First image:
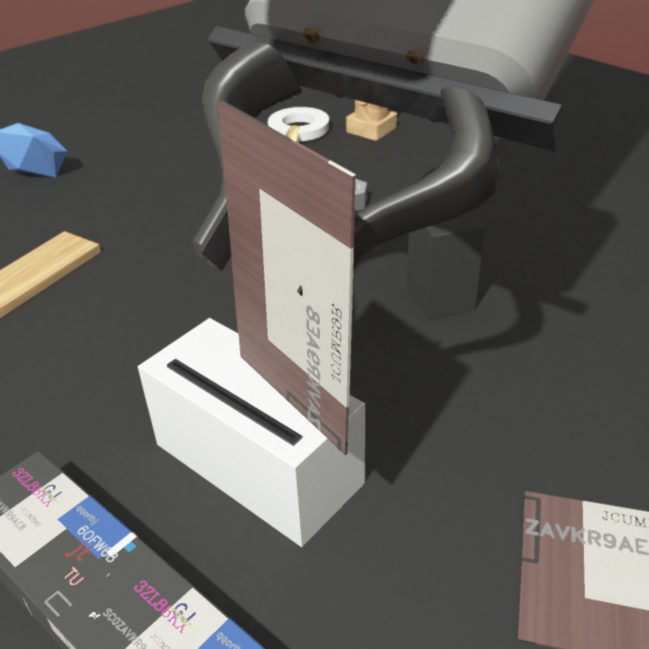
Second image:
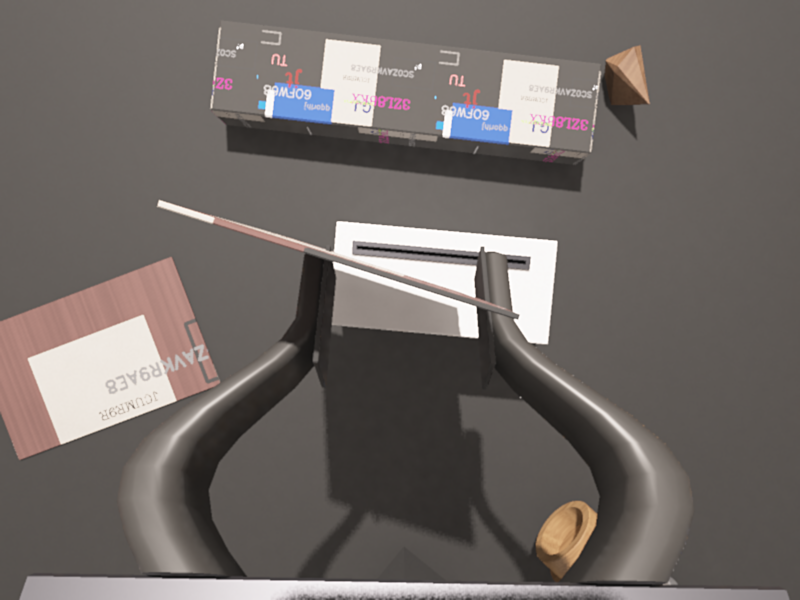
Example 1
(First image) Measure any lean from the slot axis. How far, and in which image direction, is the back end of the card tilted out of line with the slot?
2° to the right
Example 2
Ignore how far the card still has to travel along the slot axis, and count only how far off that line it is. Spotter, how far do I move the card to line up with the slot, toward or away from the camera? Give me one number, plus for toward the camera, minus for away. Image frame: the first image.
-11.7 mm
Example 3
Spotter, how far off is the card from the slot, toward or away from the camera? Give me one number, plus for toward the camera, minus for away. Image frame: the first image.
+11.7 mm
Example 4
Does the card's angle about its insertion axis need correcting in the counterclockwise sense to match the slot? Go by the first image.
Yes.
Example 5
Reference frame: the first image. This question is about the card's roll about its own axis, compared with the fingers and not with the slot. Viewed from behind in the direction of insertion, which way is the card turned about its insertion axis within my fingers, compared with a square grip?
Clockwise
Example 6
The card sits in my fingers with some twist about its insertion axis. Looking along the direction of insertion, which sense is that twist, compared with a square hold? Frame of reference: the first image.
Clockwise
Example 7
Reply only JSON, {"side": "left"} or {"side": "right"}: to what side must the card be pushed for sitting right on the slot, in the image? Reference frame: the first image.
{"side": "left"}
